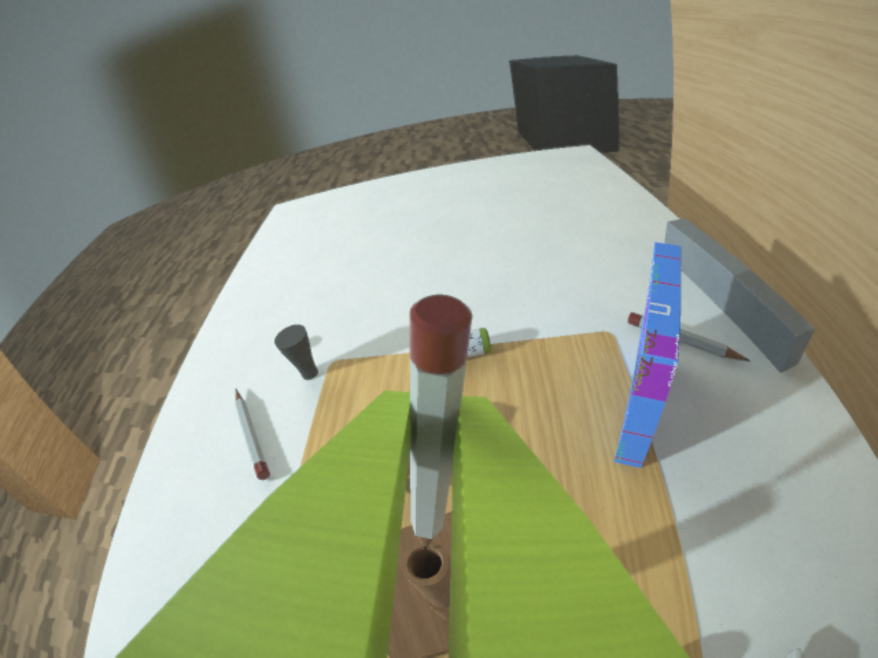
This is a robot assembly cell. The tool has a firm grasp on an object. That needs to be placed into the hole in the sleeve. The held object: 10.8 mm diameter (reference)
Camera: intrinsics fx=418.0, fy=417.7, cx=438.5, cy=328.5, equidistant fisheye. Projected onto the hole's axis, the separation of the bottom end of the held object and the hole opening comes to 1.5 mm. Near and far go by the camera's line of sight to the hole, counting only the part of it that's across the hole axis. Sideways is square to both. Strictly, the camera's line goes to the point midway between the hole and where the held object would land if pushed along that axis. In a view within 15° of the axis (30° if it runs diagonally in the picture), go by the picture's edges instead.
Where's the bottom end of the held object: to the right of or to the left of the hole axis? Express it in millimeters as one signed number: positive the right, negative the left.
3.4
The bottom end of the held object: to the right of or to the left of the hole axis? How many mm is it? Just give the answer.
Right, 3.4 mm
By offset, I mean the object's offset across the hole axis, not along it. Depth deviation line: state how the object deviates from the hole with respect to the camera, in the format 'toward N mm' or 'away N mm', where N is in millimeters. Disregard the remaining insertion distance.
away 4.8 mm
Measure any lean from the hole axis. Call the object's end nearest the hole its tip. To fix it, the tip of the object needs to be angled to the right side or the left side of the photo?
It needs to be angled to the right side.
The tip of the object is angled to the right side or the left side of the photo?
It is angled to the left side.
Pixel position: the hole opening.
[425, 563]
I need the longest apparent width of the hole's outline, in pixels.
33 px
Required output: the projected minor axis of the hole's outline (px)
29 px
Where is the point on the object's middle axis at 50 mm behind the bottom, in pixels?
[429, 487]
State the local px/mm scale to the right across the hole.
2.6
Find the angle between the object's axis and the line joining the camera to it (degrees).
20°
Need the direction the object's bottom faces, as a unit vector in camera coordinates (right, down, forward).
[-0.05, 0.77, 0.64]
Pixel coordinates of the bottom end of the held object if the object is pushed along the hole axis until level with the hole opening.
[426, 548]
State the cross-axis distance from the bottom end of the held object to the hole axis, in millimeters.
5.9 mm
